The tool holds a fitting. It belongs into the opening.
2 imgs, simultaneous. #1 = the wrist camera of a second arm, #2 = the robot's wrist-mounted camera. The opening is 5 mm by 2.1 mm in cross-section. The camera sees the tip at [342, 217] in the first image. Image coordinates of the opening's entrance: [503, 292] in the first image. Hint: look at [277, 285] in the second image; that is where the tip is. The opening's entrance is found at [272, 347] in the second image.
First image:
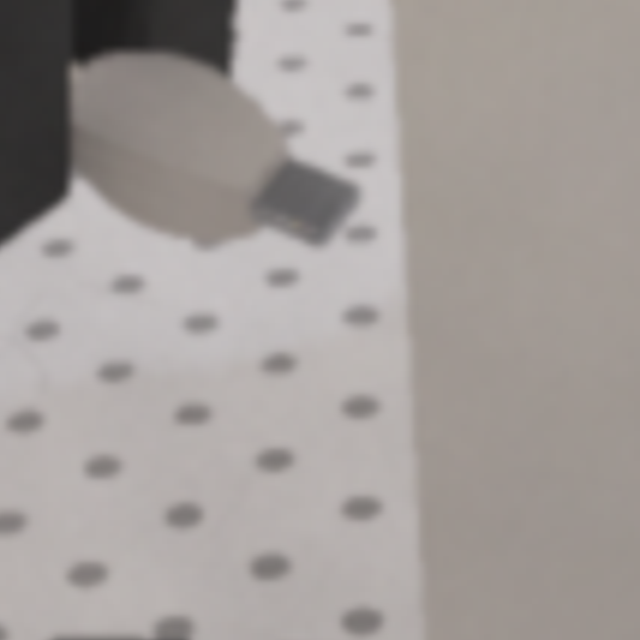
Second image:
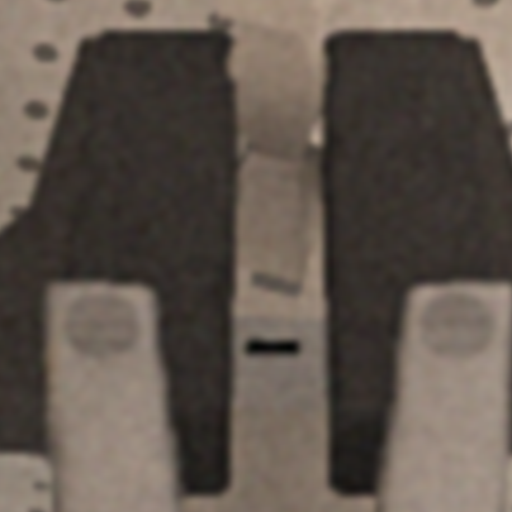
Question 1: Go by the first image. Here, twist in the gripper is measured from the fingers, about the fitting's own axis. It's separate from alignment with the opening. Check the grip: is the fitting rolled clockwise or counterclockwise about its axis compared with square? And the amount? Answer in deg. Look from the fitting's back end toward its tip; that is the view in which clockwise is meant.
Clockwise, 17.9 degrees
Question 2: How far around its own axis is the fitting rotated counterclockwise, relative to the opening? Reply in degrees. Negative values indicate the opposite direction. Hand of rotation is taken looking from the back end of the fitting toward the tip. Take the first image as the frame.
-17.3
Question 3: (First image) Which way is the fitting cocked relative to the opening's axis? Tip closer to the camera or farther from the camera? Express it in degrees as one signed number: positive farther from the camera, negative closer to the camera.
6.4
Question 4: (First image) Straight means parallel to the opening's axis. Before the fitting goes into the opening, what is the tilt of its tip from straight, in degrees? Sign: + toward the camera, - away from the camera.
-6.4°
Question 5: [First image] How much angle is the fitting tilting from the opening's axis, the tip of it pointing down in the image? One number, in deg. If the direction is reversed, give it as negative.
4.9
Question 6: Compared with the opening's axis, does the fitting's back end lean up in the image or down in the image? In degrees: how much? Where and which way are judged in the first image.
Up, 4.9 degrees
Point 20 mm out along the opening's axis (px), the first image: [217, 200]
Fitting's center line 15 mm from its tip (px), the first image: [131, 128]
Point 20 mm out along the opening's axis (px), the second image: [281, 201]
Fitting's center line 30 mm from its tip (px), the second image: [277, 59]
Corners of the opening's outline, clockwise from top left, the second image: [245, 337], [300, 339], [300, 357], [244, 355]
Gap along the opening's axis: 11 mm
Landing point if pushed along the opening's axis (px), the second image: [272, 360]
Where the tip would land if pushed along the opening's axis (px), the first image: [503, 268]
